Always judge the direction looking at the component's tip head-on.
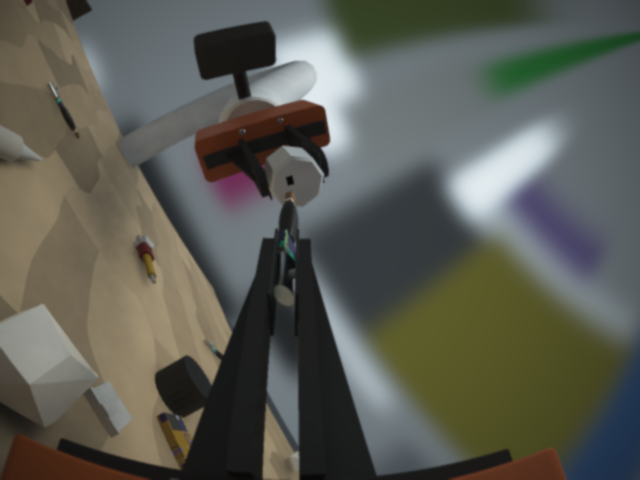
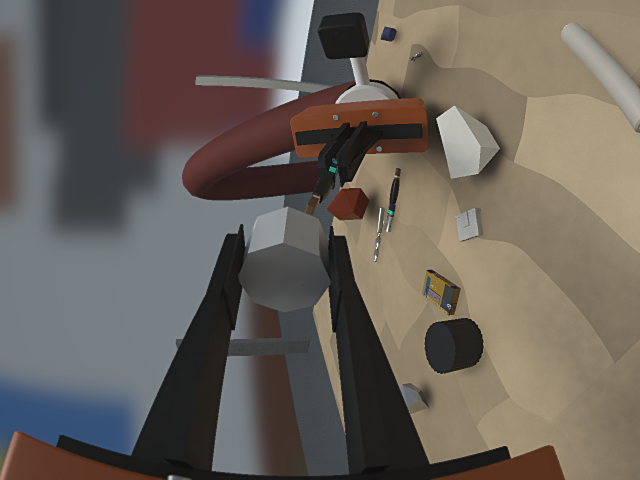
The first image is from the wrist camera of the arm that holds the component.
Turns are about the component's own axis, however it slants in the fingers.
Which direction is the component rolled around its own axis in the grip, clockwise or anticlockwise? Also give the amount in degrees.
Clockwise, 23°
